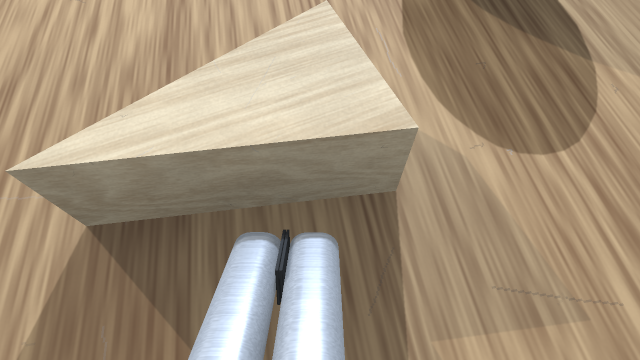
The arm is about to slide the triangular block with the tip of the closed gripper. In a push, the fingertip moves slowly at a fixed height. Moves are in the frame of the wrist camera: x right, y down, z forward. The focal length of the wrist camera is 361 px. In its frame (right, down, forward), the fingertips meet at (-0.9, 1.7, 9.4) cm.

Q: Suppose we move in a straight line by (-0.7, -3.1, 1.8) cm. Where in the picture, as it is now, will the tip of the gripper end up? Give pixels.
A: (270, 133)

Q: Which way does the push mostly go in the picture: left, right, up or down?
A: up

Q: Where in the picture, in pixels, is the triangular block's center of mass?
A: (269, 128)

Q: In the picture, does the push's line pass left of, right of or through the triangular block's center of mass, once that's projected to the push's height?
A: Through it

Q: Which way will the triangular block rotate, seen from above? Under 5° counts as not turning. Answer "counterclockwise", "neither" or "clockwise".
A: neither
